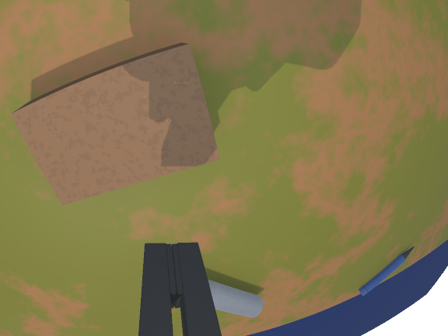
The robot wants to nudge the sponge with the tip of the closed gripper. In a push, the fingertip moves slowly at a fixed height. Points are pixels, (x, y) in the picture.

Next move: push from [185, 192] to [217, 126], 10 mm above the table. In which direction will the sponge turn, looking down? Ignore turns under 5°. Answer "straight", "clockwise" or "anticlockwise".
anticlockwise
